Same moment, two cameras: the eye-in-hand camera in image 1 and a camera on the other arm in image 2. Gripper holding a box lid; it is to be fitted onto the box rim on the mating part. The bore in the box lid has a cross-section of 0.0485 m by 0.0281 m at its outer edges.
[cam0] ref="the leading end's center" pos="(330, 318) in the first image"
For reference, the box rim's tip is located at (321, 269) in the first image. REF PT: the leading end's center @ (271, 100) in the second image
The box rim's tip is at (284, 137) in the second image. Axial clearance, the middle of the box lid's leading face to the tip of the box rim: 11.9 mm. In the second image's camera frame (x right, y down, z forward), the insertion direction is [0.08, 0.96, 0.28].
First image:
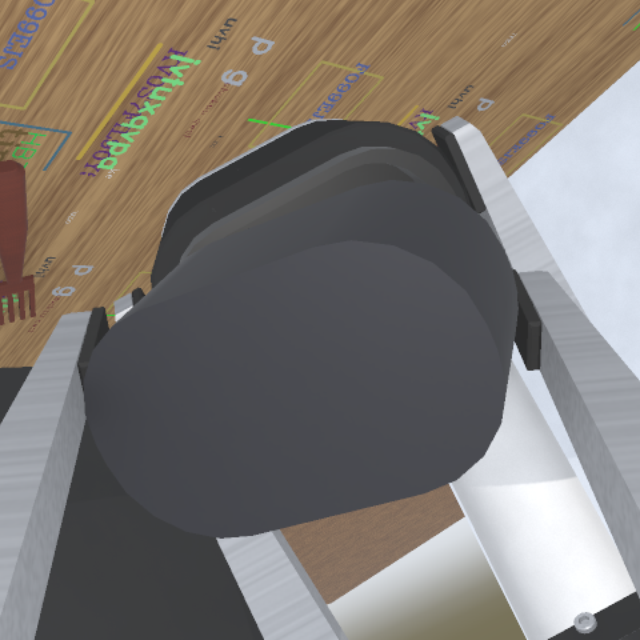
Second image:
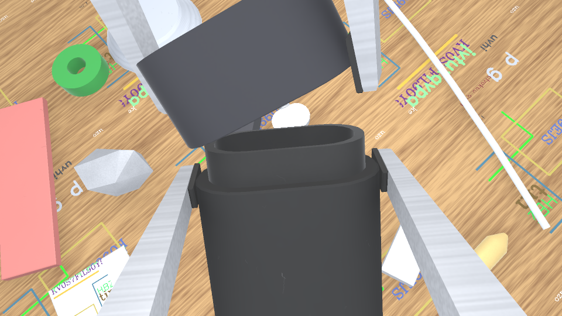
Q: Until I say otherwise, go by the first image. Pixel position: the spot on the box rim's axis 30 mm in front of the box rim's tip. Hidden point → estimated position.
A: (351, 307)
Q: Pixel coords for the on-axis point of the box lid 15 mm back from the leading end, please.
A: (303, 362)
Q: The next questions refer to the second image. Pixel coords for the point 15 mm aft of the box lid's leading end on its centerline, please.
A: (244, 52)
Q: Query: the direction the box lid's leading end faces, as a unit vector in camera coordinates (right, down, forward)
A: [0.48, 0.84, 0.26]
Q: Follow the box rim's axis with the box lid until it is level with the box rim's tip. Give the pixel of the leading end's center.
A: (275, 141)
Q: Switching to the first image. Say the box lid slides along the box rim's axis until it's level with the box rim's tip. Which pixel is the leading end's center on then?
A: (320, 302)
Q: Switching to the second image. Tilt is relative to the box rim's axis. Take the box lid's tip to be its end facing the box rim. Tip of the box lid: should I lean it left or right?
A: Left.
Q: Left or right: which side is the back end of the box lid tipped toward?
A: Left
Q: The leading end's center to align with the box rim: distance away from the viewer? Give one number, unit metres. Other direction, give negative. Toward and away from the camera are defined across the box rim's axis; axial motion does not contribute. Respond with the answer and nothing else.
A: 0.0043
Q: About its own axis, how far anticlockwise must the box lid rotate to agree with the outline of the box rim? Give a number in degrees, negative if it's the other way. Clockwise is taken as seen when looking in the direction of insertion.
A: 4
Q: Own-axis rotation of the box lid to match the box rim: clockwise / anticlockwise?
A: Anticlockwise
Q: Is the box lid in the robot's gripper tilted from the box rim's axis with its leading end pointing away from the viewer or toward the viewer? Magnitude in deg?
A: 0°
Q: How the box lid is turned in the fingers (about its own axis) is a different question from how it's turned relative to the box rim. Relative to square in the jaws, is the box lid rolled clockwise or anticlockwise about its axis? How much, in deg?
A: 20° anticlockwise
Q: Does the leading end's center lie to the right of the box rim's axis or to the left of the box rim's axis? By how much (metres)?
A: 0.0027 m left
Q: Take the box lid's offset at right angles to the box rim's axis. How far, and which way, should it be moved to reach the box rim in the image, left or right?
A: 2.7 mm right
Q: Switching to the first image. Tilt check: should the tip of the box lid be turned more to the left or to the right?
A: left
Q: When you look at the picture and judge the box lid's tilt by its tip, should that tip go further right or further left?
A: The tip should go further left.
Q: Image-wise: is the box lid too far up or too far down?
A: Too far down
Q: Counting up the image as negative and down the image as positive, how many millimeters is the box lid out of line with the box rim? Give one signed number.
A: +5.1 mm
